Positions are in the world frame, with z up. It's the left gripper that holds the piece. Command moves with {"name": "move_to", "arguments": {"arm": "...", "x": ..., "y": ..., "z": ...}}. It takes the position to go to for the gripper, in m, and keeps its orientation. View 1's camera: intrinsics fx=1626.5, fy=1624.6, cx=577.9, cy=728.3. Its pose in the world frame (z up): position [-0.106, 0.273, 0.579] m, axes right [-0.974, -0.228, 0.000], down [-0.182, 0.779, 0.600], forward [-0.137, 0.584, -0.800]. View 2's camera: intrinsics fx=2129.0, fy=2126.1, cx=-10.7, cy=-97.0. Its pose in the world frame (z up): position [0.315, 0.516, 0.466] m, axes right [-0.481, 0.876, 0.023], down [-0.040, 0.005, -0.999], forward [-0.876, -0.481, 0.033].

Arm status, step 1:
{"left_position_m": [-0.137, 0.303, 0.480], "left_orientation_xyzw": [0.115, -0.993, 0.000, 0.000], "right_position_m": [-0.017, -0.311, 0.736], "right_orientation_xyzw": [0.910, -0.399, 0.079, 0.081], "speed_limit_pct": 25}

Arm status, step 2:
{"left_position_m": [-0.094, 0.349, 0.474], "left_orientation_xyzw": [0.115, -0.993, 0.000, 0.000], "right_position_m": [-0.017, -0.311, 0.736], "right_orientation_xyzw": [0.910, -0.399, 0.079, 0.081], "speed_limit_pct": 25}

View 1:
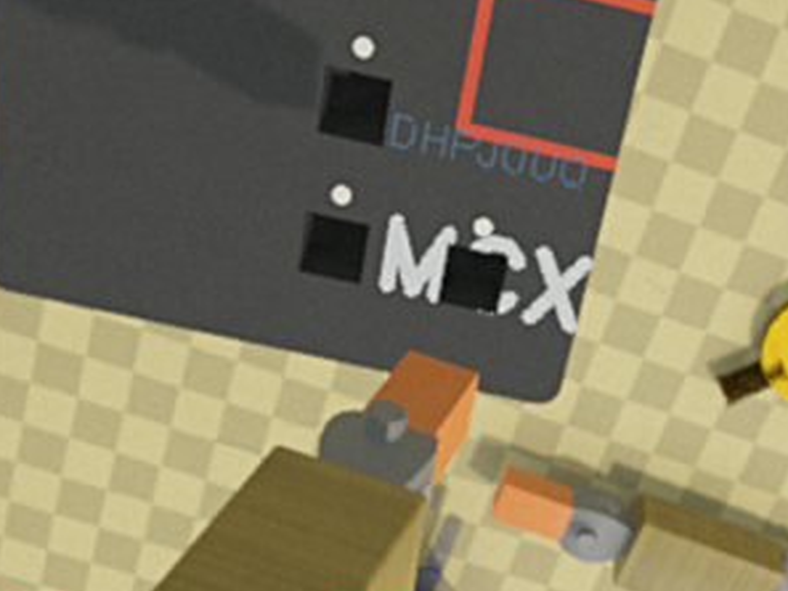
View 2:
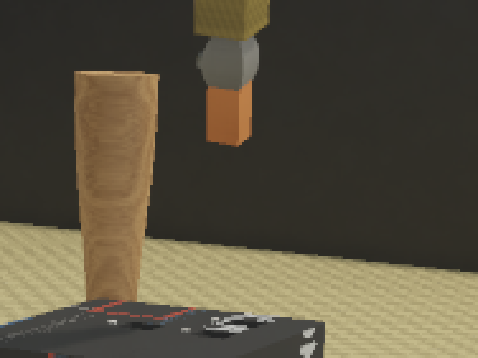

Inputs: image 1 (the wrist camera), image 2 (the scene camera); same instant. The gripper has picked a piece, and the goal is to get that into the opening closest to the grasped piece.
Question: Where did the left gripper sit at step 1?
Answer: [-0.137, 0.303, 0.480]

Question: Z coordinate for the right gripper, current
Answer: 0.736

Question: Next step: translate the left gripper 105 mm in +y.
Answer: {"name": "move_to", "arguments": {"arm": "left", "x": -0.094, "y": 0.454, "z": 0.474}}
